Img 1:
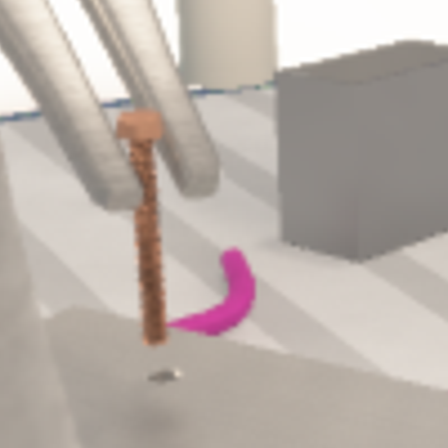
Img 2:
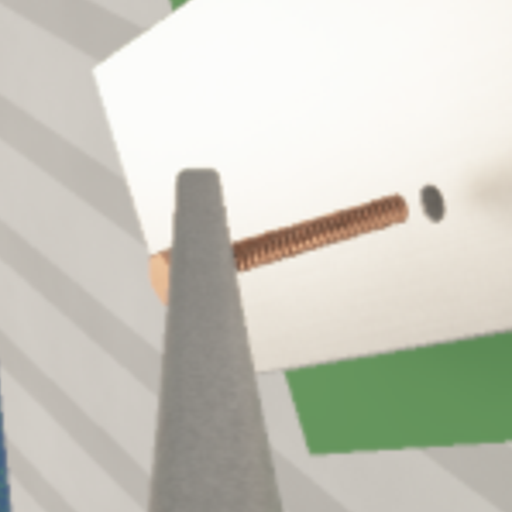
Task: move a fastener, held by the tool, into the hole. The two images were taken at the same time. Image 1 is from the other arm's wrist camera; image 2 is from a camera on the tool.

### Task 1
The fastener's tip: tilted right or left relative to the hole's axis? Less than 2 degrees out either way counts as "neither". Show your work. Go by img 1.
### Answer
Tip at (155, 342)
20 mm back along its center line: (142, 167)
If it were straight, that would be at (145, 167)
The difference has a component of 2.5 px left
At about 9.31 px/mm, that's 2.5 / 9.31 = 0.3 mm
Its back end leans asin(0.3 / 20) = 1° that way, so its tip points right
So: neither
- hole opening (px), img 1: (163, 375)
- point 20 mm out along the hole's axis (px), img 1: (153, 203)
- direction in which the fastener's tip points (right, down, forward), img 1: [0.09, 0.92, 0.37]
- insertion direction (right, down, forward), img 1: [0.08, 0.92, 0.38]
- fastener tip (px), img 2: (400, 207)
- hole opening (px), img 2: (432, 203)
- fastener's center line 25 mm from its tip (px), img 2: (170, 277)
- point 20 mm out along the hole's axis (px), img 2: (255, 257)
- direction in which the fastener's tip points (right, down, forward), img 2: [0.83, -0.26, 0.49]
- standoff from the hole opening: 4.0 mm
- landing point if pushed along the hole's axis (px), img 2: (433, 197)
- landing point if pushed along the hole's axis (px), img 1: (157, 375)

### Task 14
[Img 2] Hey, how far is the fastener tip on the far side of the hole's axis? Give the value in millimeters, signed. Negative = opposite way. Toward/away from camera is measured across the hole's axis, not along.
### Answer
-0.5

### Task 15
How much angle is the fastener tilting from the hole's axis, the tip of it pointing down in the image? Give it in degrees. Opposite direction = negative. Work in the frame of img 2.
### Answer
0
